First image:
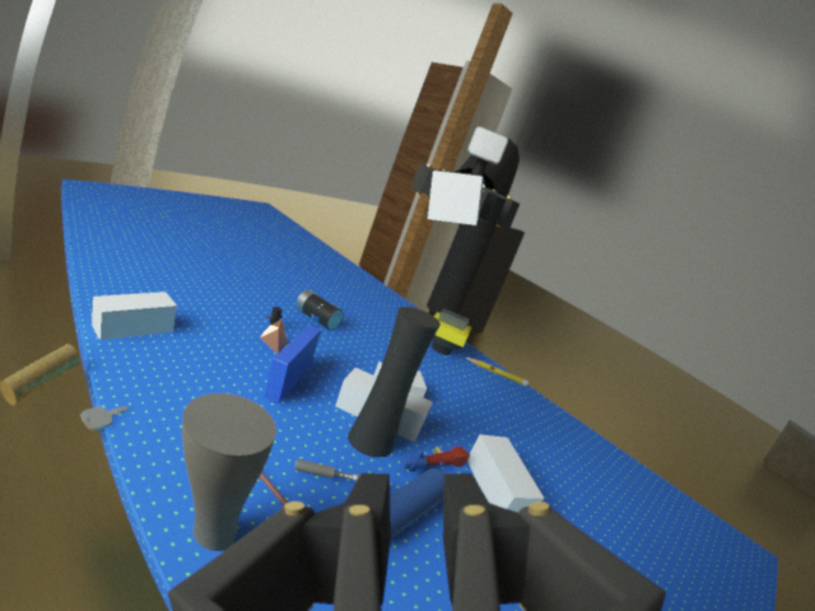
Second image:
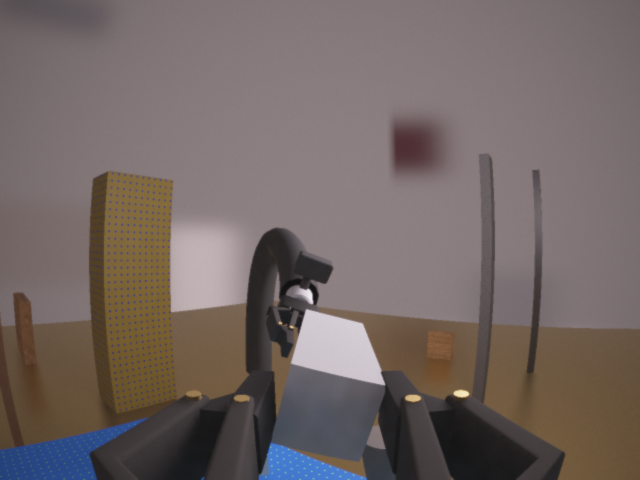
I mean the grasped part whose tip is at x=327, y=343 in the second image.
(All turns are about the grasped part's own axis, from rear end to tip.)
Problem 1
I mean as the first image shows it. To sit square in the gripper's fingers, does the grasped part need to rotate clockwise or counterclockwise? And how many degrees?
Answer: Clockwise, 15°
